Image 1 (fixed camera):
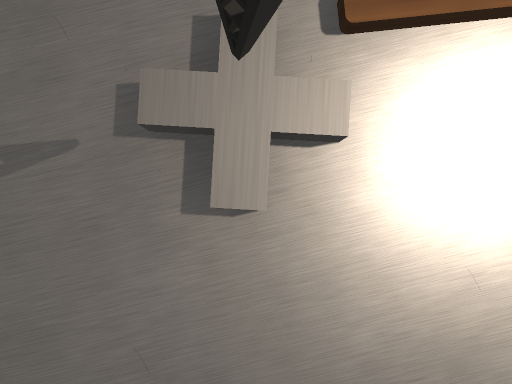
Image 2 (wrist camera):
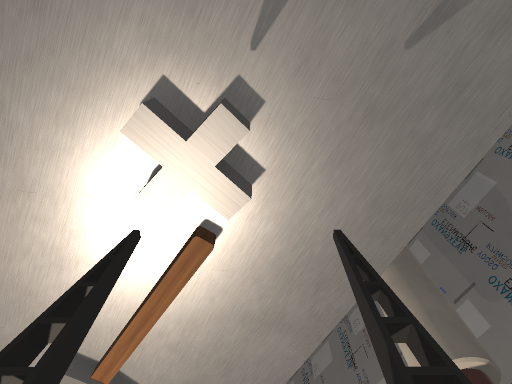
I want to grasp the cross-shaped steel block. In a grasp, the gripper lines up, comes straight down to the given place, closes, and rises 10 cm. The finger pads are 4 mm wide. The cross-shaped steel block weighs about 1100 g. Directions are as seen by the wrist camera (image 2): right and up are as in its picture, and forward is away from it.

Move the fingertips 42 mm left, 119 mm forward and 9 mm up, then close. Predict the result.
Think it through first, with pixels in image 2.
Open fingertips: (143, 204) and (249, 204)
Their height above the table: 14 mm
Way in: clear.
The fingers overlap it by 14 mm from their tips.
They meet a corner or a slope.
That's too steep for friction to hold.
Answer: It slips out as the fingers close.
